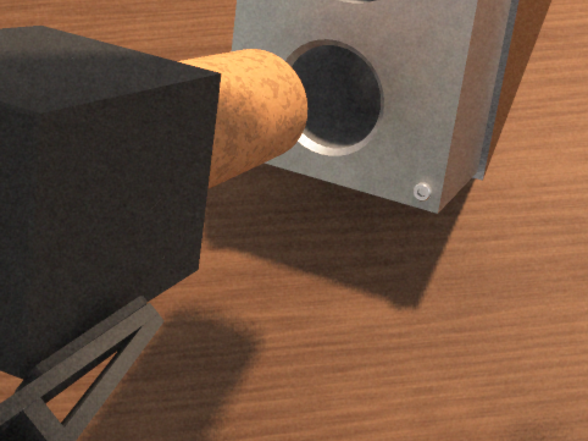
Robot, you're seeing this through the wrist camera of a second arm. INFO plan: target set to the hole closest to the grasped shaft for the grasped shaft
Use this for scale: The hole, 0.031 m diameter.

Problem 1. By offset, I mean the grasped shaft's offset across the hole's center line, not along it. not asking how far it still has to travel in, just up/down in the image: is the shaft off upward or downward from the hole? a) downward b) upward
b
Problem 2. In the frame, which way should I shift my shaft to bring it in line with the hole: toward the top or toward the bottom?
bottom
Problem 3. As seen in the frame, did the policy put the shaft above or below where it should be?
Above
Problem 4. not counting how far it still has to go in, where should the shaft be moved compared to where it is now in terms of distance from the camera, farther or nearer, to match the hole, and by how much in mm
nearer, 7.7 mm
